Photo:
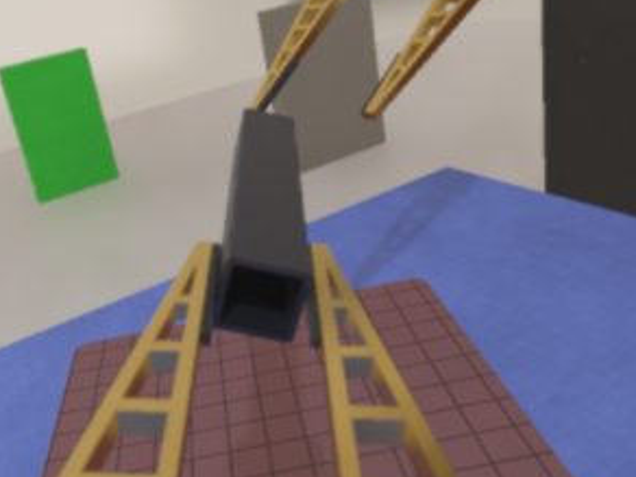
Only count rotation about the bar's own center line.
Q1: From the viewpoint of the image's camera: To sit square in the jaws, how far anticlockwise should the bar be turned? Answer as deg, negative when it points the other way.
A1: 12.2
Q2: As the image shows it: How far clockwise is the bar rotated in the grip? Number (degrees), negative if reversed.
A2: 12.2
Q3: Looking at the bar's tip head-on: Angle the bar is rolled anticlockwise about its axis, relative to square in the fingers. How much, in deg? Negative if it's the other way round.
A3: 12.2
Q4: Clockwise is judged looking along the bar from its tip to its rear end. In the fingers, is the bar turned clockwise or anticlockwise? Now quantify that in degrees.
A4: anticlockwise, 12.2 deg
